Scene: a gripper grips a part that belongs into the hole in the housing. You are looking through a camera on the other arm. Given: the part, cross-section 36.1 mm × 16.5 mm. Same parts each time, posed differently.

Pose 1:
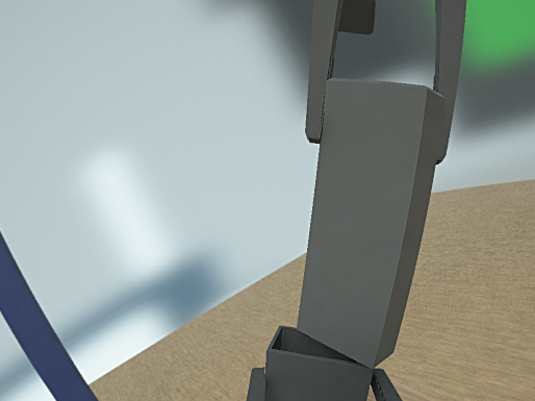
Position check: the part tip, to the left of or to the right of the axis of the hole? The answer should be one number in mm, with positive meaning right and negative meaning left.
8.0
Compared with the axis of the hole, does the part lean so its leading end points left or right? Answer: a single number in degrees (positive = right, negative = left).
-3
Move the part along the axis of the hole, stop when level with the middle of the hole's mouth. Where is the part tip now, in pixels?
x=343, y=348

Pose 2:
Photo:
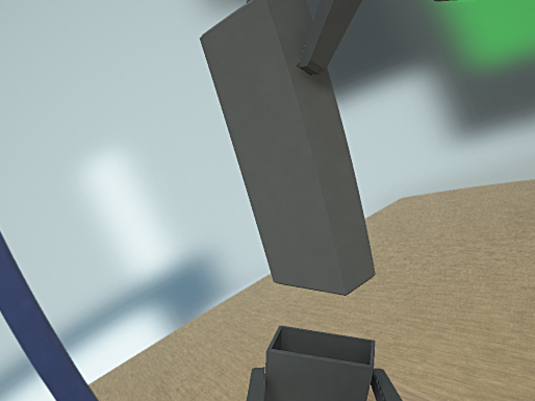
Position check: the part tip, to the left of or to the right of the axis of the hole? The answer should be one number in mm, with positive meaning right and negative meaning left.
-3.1
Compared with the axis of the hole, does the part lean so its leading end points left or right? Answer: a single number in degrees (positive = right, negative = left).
18
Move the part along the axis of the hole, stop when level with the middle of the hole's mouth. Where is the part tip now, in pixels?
x=315, y=348

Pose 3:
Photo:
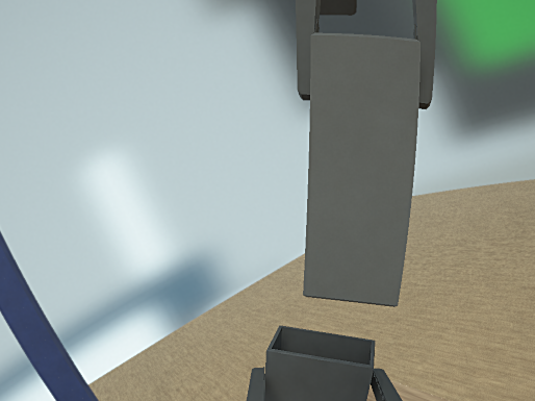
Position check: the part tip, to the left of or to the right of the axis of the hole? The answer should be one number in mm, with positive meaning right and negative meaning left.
8.2
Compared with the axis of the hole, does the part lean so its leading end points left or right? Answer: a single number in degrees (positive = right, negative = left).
2
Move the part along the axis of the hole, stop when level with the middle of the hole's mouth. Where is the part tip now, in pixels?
x=344, y=337

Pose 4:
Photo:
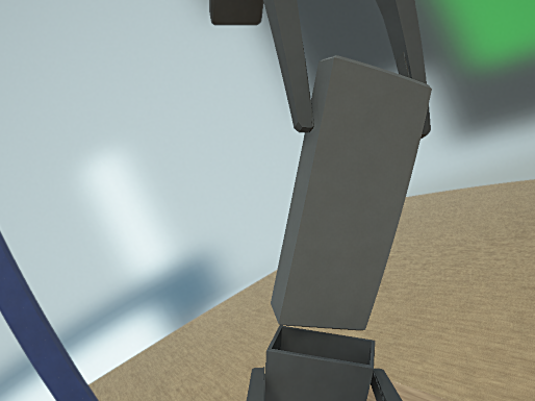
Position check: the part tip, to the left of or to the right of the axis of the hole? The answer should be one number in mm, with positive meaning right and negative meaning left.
-3.7
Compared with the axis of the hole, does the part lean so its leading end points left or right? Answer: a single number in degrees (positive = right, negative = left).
-8
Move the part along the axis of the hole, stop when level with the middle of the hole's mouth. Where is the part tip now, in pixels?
x=315, y=337

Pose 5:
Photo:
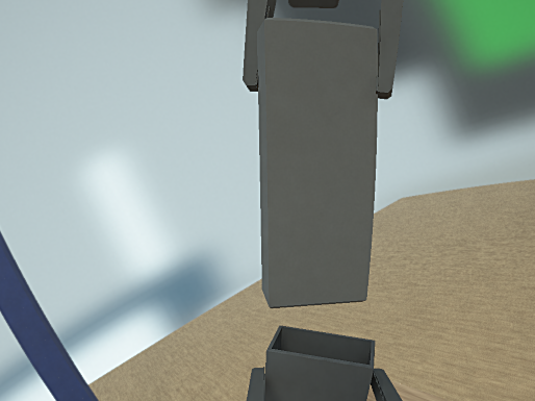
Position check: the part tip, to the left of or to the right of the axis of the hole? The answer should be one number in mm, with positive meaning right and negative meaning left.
-5.9
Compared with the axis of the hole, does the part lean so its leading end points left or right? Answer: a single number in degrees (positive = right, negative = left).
3
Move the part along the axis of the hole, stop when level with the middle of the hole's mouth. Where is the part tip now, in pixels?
x=308, y=345

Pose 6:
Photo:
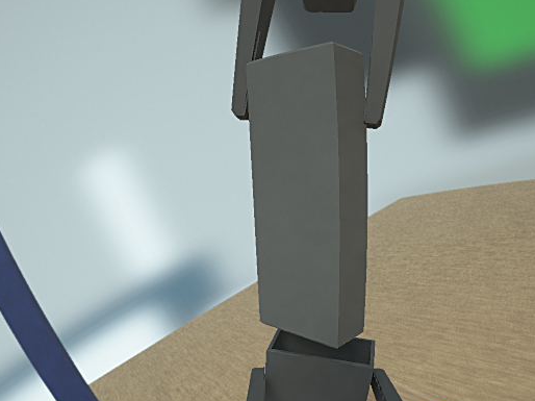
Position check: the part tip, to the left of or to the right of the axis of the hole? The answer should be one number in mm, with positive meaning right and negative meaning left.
-5.7
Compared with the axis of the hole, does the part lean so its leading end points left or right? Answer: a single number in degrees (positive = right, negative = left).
5
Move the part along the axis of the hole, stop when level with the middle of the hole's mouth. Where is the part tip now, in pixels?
x=307, y=353

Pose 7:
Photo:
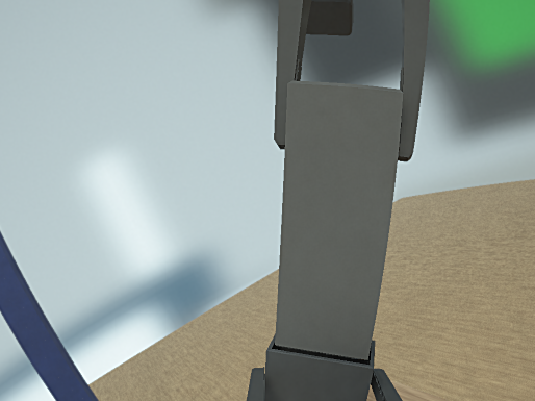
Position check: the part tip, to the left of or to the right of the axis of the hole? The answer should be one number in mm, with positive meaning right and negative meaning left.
0.0
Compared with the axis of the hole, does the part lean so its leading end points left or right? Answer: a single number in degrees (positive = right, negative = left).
0
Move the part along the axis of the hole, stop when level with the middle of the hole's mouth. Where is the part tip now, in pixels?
x=323, y=344

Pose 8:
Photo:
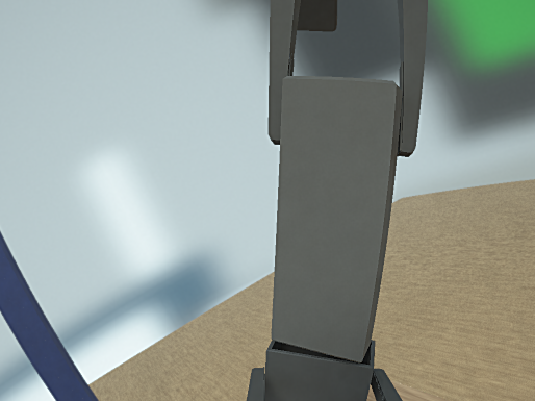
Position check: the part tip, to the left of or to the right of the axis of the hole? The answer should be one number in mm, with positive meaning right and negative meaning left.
-0.9
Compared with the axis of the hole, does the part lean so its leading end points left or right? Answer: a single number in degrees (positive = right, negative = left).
0
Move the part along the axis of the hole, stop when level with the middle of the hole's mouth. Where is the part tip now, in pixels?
x=320, y=347
